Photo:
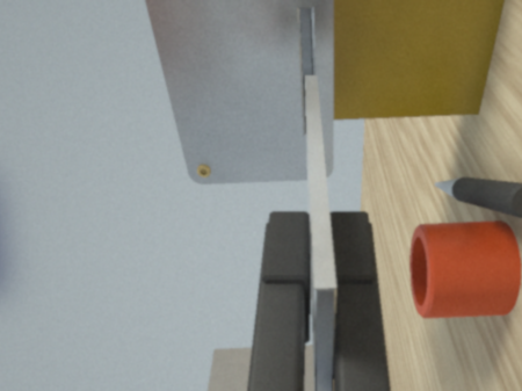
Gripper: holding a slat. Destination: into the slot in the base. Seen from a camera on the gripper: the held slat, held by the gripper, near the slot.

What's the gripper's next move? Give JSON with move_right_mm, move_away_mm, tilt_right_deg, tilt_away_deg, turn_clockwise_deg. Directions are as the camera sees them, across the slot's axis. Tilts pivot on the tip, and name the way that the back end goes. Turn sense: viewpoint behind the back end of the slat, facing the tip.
{"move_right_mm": 0.0, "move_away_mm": -2.8, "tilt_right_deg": 0, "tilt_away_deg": 0, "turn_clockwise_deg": -1}
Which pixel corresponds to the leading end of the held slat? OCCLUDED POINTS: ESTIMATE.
[312, 149]
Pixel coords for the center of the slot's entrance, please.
[308, 77]
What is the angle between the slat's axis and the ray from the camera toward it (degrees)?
29°
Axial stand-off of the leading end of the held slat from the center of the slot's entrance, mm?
36.2 mm
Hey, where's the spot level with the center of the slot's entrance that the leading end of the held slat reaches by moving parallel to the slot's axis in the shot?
[308, 87]
